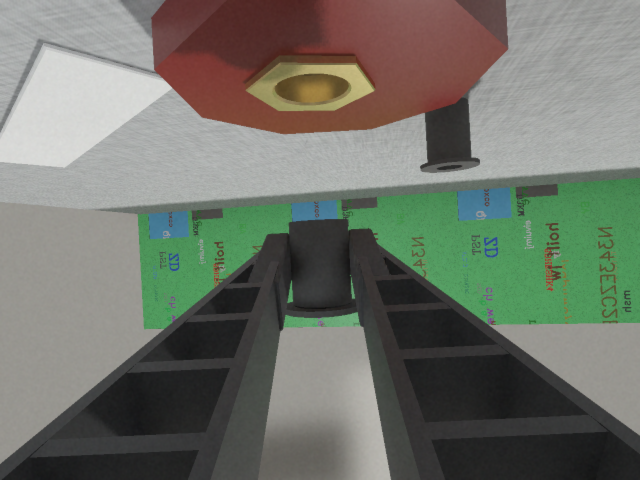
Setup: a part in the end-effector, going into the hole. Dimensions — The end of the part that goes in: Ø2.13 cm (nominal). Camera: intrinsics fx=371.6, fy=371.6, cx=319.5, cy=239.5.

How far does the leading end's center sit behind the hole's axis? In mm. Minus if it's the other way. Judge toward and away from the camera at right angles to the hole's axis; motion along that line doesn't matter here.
13.9
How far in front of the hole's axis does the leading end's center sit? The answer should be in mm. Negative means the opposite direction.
-13.9
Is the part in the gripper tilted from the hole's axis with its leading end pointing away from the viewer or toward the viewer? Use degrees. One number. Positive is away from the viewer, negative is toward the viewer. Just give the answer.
0
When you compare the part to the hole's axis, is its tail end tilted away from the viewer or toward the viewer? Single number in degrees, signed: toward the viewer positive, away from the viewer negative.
0
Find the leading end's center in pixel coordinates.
(318, 221)
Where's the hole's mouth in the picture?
(311, 91)
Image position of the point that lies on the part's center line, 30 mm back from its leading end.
(322, 304)
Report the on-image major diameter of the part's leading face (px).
59 px
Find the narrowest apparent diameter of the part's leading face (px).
3 px
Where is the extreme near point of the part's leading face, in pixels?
(317, 219)
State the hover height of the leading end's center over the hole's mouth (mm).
41.4 mm
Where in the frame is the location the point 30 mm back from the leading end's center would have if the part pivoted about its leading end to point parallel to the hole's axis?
(322, 304)
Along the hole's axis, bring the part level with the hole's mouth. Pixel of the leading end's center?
(311, 106)
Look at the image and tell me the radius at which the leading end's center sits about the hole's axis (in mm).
13.9 mm
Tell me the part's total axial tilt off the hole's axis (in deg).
0 degrees
